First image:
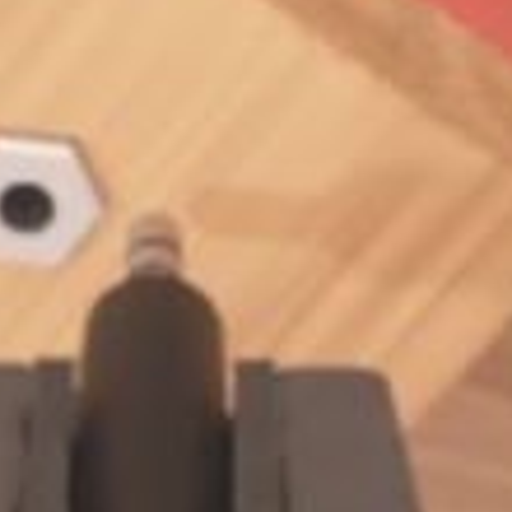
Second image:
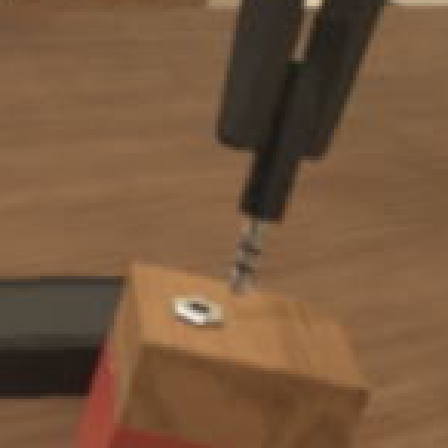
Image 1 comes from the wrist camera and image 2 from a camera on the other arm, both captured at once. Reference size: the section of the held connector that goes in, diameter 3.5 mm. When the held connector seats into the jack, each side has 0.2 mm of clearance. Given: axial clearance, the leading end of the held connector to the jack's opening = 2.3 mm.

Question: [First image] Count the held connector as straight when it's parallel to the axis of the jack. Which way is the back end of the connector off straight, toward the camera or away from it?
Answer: Toward the camera, by 7°.
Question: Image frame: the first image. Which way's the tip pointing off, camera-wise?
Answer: Away from the camera.
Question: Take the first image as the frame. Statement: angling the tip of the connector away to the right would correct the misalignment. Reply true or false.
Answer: true
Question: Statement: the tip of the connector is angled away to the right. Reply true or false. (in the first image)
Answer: false
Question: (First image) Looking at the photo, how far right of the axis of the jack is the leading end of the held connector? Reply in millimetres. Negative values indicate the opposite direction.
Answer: +8
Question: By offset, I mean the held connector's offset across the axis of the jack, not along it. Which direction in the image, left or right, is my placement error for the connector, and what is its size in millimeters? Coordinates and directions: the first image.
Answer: Right, 8 mm
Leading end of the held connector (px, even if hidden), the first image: (153, 234)
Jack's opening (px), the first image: (25, 207)
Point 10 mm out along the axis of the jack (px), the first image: (3, 295)
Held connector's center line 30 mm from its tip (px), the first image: (152, 484)
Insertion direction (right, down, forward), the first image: [0.05, -0.34, 0.94]
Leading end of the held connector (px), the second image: (237, 292)
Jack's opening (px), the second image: (199, 307)
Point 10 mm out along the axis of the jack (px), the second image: (216, 254)
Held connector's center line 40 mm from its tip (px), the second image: (301, 67)
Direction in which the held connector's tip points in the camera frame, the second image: [-0.23, 0.94, 0.25]
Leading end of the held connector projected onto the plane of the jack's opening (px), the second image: (233, 304)
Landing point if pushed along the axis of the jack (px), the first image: (156, 215)
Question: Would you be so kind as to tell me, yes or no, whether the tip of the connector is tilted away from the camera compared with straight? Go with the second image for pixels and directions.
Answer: No
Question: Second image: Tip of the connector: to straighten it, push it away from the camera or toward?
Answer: Away
